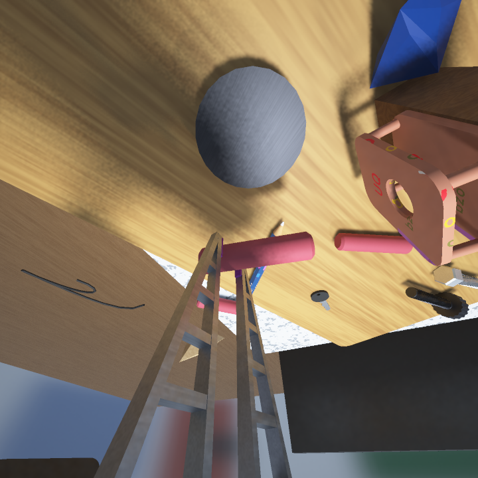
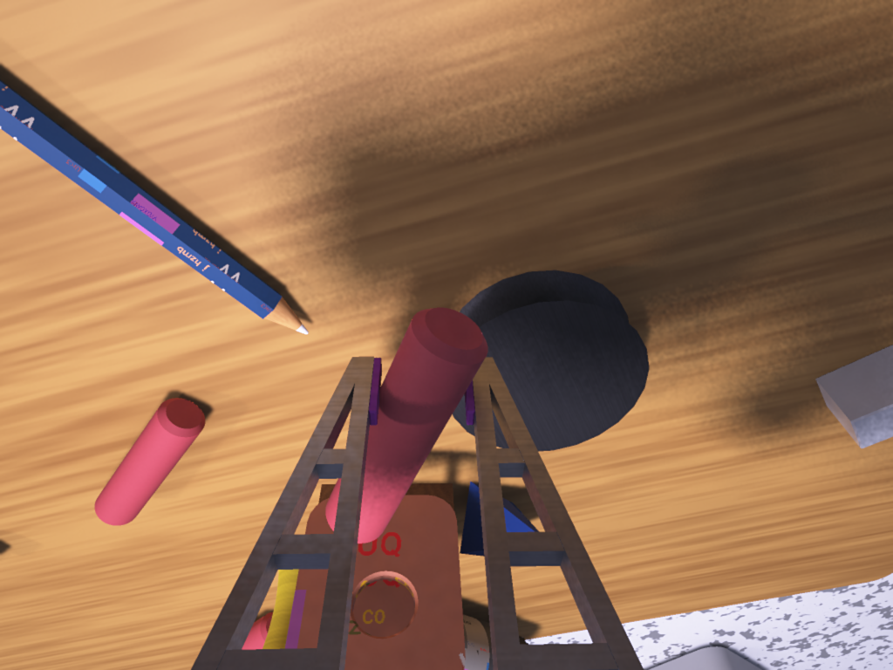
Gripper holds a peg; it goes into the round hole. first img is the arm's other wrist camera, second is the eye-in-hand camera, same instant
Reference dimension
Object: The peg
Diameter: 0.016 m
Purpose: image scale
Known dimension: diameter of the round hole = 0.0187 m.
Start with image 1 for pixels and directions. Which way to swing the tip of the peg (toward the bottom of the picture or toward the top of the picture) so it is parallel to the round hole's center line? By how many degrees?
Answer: Up, 13.7 degrees
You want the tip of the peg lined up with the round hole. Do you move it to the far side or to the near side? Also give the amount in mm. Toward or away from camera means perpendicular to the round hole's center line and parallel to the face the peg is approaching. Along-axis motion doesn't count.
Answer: Near side, 4.3 mm
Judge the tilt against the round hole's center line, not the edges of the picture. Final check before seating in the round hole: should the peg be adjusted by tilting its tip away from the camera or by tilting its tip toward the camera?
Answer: It should be adjusted by tilting its tip 14.2° toward the camera.
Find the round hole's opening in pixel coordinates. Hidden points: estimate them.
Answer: (398, 199)
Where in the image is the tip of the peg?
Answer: (311, 244)
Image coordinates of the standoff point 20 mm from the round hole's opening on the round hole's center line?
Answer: (353, 217)
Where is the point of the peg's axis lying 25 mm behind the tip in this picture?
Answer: (267, 251)
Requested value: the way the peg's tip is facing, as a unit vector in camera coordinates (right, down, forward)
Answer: [0.98, -0.16, -0.14]
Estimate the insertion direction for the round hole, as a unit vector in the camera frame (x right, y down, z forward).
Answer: [0.85, -0.40, -0.34]
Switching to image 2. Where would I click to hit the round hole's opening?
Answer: (384, 603)
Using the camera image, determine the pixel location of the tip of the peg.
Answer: (354, 518)
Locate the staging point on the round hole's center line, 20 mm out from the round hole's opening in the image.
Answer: (382, 567)
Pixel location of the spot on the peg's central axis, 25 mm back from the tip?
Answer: (386, 457)
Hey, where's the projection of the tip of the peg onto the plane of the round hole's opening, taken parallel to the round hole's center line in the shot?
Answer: (361, 605)
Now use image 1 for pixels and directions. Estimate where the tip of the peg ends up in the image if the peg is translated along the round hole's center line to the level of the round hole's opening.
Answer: (400, 209)
